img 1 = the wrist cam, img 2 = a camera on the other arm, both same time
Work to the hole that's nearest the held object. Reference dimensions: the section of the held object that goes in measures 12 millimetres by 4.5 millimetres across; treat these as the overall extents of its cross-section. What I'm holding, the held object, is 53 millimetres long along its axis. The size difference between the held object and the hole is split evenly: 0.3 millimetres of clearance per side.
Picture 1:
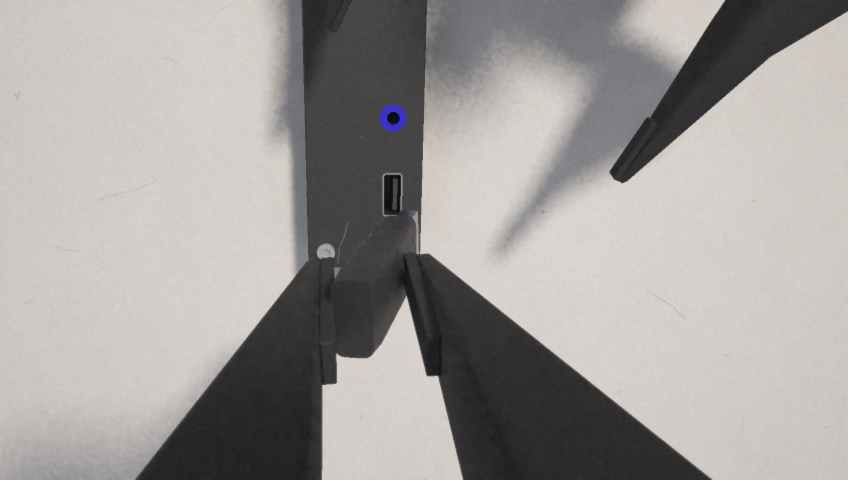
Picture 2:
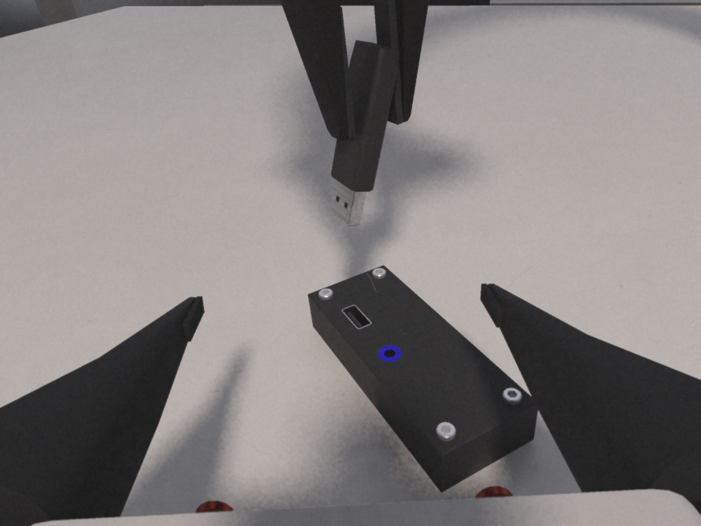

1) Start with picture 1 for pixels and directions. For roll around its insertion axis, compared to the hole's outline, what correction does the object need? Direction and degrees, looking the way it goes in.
Clockwise 3°

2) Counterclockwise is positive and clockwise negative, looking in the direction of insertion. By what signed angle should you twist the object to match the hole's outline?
-3°

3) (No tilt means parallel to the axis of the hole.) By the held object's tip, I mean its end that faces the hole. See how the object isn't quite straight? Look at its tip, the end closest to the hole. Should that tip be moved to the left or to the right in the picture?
Left

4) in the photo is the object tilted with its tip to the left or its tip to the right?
right

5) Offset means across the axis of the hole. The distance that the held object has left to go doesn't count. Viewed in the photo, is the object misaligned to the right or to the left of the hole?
Right

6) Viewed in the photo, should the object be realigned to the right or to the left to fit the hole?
Left

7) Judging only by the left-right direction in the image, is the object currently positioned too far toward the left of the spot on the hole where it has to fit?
No
